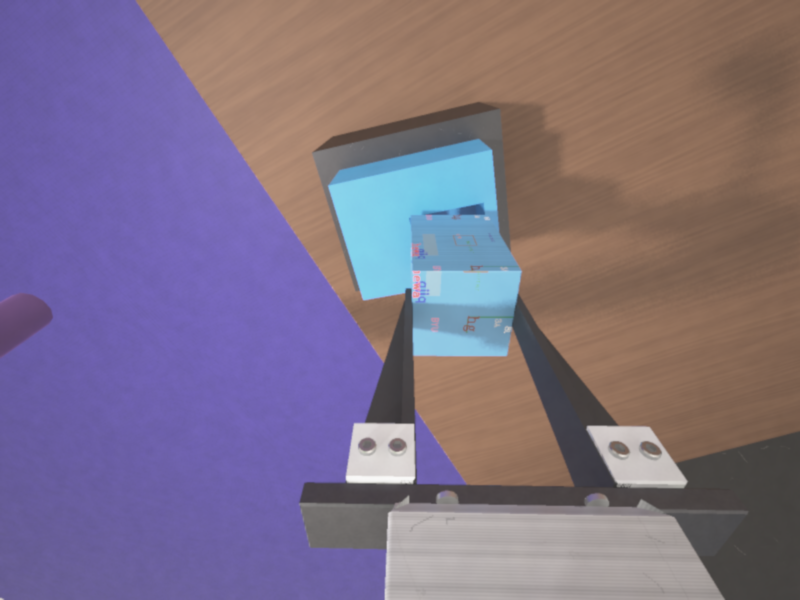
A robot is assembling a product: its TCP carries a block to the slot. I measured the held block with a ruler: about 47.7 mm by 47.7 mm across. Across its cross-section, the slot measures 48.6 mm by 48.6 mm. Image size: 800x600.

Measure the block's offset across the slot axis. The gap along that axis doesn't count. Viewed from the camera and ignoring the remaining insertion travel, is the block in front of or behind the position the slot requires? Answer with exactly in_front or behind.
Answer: in_front
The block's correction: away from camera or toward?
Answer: Away from the camera.
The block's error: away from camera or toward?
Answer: Toward the camera.
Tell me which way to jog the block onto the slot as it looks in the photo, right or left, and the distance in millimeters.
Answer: Right, 3.5 millimeters
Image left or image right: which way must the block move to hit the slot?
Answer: Image right
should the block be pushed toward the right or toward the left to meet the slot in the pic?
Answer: toward the right
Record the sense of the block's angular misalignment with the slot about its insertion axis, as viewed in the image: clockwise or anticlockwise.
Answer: clockwise
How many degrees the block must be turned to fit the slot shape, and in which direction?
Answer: 12° counterclockwise
